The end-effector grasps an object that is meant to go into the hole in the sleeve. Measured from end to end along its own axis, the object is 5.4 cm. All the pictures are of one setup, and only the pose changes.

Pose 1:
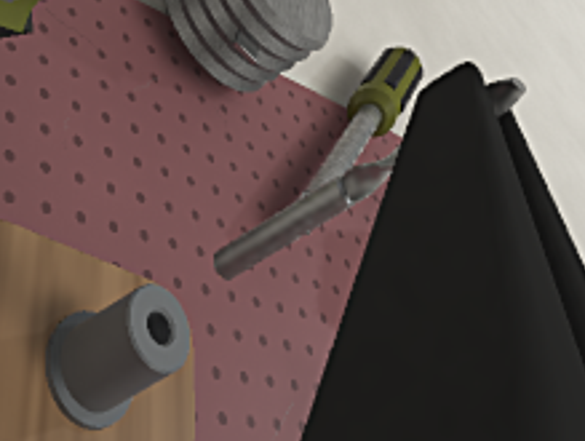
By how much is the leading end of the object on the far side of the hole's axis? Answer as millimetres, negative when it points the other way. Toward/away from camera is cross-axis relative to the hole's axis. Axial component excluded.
-3.6
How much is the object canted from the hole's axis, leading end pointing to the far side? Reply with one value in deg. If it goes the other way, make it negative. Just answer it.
0
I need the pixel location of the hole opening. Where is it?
(161, 326)

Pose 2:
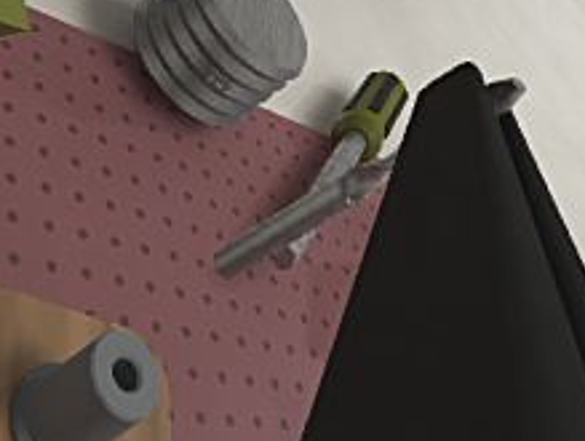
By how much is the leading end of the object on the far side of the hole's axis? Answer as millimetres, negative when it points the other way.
1.1
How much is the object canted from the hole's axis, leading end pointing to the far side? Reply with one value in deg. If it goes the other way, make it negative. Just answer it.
0
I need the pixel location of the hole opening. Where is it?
(127, 372)
